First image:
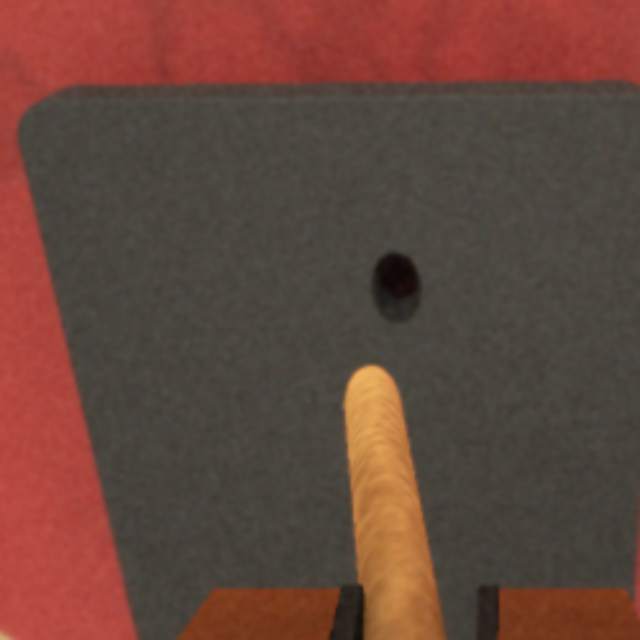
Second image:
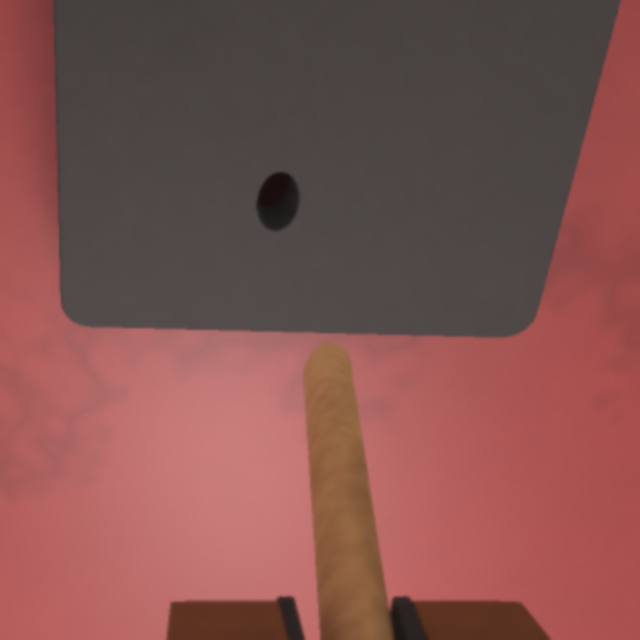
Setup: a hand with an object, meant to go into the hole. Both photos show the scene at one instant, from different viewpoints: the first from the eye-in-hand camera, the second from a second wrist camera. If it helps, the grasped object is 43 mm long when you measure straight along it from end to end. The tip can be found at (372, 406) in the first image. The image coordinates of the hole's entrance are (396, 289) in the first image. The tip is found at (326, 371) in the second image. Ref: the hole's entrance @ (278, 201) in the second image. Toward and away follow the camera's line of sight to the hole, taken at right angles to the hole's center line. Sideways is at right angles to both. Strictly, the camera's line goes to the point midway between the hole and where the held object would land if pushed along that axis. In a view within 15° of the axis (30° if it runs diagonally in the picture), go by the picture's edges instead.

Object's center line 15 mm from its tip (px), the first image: (385, 503)
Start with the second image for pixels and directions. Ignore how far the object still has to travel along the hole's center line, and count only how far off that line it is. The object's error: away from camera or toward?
Away from the camera.
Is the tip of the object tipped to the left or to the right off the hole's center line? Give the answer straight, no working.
Right
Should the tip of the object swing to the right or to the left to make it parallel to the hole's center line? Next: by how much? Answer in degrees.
7 degrees left
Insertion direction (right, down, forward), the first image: [-0.05, -0.50, 0.86]
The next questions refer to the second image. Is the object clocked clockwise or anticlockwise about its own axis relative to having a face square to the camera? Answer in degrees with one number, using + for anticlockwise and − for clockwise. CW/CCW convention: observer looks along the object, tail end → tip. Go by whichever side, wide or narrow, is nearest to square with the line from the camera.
-12
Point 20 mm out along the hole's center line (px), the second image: (304, 275)
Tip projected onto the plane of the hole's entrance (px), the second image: (276, 222)
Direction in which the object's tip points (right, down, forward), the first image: [-0.18, -0.48, 0.86]
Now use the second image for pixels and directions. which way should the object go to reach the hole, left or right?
right
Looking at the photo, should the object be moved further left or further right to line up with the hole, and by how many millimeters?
Further right, 1 mm
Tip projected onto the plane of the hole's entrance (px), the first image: (394, 262)
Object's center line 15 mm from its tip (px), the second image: (339, 484)
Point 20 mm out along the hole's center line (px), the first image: (385, 367)
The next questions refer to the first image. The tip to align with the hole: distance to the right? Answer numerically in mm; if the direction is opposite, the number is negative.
1
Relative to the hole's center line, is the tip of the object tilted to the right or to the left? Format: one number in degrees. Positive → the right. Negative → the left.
-7
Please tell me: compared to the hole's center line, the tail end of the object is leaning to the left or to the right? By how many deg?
7 degrees right
